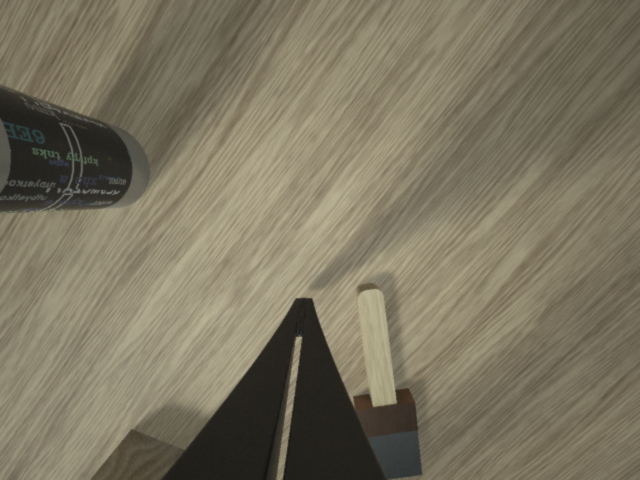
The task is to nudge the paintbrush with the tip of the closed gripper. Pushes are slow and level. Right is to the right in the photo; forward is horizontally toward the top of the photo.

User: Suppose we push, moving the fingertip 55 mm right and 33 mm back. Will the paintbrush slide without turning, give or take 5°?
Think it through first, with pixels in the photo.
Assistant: The push goes from (304, 300) to (379, 342).
In the photo, it goes mostly right.
The center of mass is at (383, 402).
The push's line passes above the center of mass.
Pushing right, above the center of mass, turns it clockwise.
Answer: No.

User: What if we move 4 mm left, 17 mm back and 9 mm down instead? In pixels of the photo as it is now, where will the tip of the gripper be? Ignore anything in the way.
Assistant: (299, 317)
